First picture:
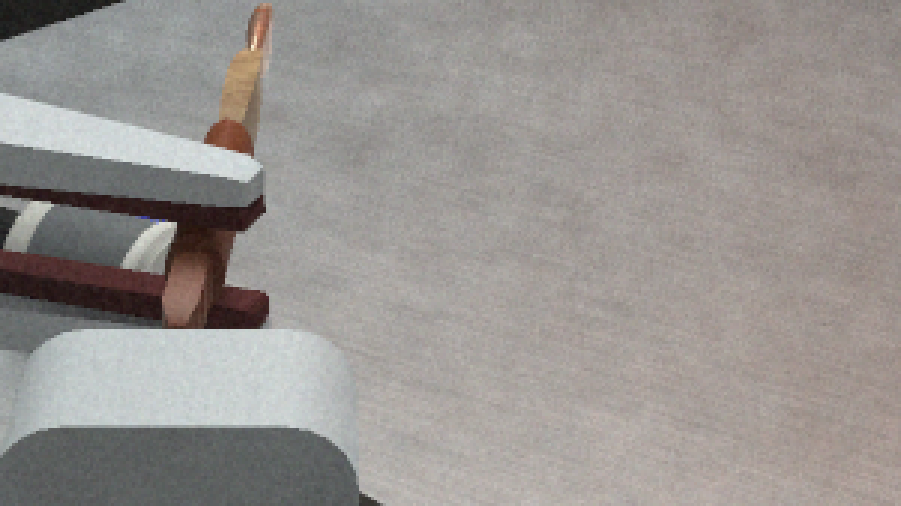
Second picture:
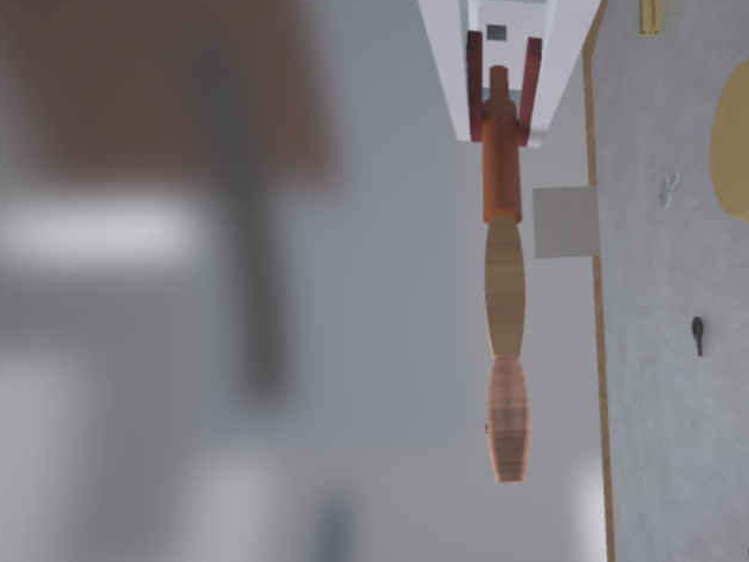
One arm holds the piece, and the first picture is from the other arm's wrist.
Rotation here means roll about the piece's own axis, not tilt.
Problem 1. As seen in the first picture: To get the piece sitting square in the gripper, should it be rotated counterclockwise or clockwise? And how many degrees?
2 degrees counterclockwise
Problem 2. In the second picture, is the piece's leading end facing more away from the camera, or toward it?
Away
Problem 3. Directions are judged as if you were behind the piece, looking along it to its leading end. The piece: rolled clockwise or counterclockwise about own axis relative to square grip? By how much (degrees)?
2 degrees counterclockwise
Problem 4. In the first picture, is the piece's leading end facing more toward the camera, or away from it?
Toward
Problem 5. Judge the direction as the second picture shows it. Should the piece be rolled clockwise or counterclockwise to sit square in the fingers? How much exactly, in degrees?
2 degrees clockwise
